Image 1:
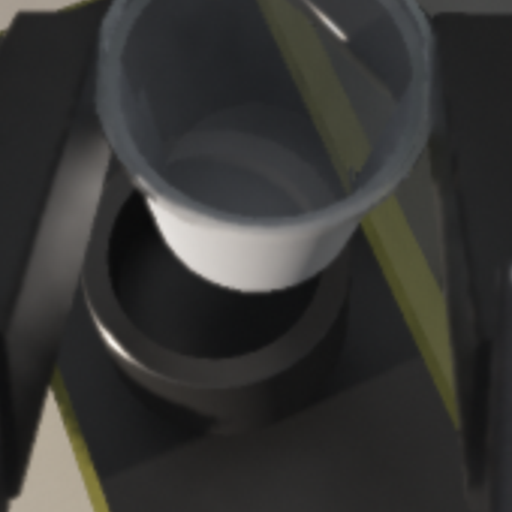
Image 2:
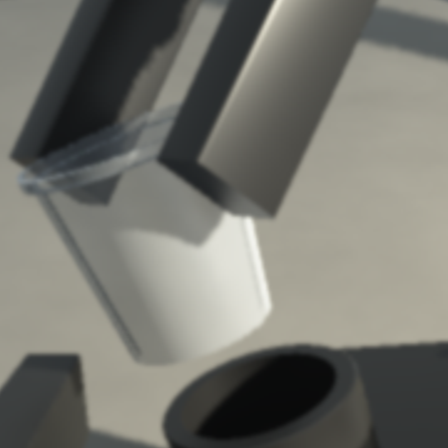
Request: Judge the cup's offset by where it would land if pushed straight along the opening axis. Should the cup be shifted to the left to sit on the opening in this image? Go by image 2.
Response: No

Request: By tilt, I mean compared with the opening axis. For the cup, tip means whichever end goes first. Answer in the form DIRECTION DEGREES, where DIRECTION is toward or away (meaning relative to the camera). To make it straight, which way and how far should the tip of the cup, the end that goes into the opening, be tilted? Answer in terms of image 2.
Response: away 3

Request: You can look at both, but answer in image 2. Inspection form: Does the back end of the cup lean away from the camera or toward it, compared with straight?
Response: The back end leans 3° away from the camera.

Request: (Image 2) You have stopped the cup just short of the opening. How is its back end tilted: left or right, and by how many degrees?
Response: Left, 2°

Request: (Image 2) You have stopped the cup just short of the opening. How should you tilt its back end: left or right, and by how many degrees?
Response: Right, 2°

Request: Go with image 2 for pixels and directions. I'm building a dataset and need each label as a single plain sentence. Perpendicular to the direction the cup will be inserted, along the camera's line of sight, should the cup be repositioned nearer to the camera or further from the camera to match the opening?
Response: It should be repositioned nearer to the camera.

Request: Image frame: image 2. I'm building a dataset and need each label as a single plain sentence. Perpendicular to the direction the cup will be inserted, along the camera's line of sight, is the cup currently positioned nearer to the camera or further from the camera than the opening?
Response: It is positioned further from the camera.
